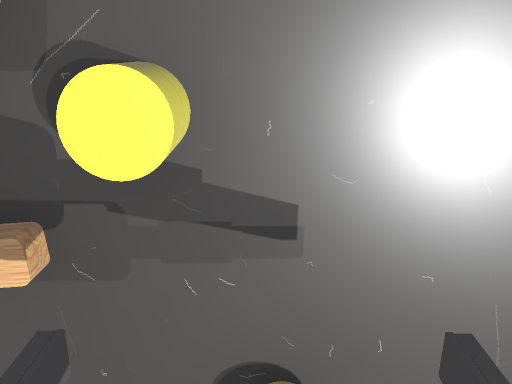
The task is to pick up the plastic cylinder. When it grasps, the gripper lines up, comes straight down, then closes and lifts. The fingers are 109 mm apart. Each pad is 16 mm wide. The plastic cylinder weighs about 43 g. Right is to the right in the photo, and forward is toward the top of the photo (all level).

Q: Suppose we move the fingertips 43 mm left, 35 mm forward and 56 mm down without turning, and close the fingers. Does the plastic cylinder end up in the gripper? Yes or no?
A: No
